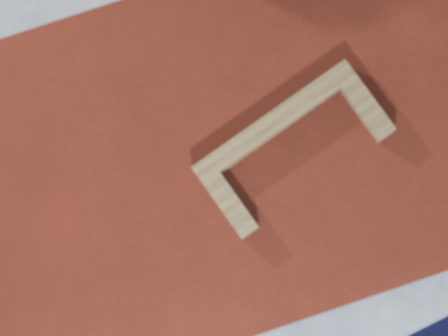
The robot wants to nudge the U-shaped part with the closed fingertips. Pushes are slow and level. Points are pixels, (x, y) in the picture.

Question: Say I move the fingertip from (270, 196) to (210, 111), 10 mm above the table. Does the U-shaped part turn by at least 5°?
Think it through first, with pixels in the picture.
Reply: In the picture, it goes mostly up.
The center of mass is at (284, 136).
The push's line passes left of the center of mass.
Pushing up, left of the center of mass, turns it clockwise.
Answer: Yes.
